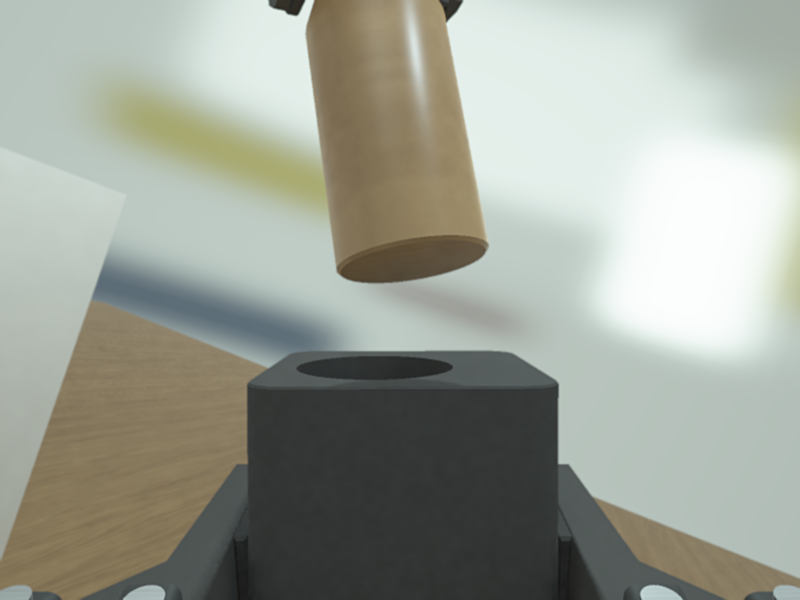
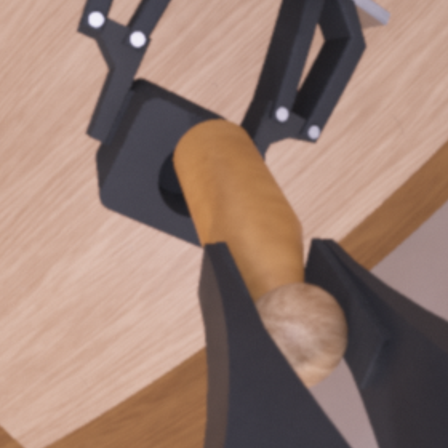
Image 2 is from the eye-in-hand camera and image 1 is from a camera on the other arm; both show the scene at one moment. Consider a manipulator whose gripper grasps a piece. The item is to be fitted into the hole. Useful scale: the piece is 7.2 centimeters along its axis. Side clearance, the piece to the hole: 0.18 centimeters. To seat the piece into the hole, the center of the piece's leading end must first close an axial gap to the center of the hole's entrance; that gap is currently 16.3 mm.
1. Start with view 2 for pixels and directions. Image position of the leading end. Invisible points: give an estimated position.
(212,154)

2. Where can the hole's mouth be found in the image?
(198,179)

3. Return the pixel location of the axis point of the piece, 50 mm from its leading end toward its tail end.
(274,288)

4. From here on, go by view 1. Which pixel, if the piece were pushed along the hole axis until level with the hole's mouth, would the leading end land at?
(413,378)

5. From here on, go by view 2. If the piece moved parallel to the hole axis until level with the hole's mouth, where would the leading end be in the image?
(199,139)

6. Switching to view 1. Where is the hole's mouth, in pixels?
(375,366)

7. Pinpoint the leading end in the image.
(413,264)

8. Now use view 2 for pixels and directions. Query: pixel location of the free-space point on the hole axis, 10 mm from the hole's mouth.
(206,191)

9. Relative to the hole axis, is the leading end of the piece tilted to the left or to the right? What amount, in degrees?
left, 2°

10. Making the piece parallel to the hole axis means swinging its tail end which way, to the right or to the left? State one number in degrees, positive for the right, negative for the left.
-2

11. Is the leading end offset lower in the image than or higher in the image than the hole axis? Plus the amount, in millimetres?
higher, 13.0 mm

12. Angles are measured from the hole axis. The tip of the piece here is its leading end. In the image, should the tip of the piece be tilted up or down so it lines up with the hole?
down

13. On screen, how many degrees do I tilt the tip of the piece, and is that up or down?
15°, down

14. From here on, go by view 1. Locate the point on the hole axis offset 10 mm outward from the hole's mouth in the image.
(375,305)

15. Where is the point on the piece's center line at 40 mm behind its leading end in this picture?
(373,19)

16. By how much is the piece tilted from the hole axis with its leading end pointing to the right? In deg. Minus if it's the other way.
8

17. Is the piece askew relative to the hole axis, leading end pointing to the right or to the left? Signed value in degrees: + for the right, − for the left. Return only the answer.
8
